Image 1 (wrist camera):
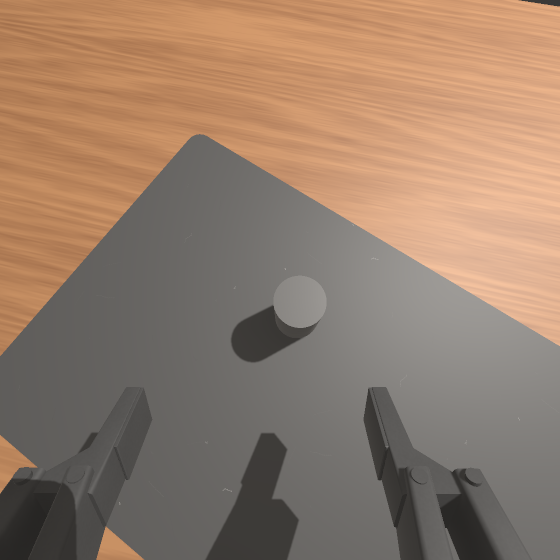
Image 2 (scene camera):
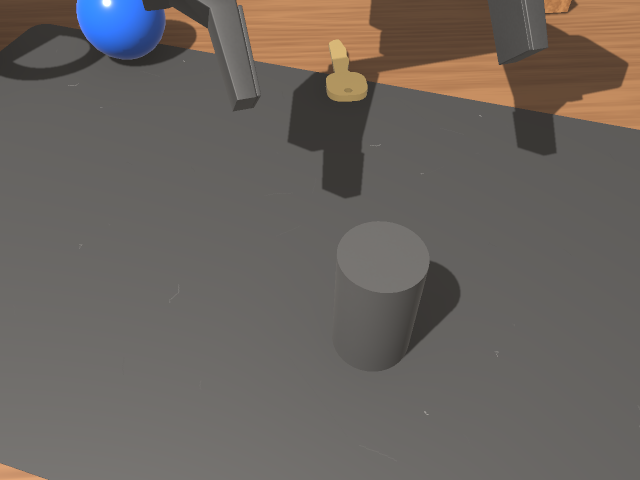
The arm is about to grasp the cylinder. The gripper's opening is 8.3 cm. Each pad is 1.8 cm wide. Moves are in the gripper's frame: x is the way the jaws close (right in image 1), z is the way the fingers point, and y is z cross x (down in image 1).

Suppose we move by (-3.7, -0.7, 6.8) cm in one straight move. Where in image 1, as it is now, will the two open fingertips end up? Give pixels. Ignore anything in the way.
(118, 295) and (272, 295)

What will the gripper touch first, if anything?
The cylinder
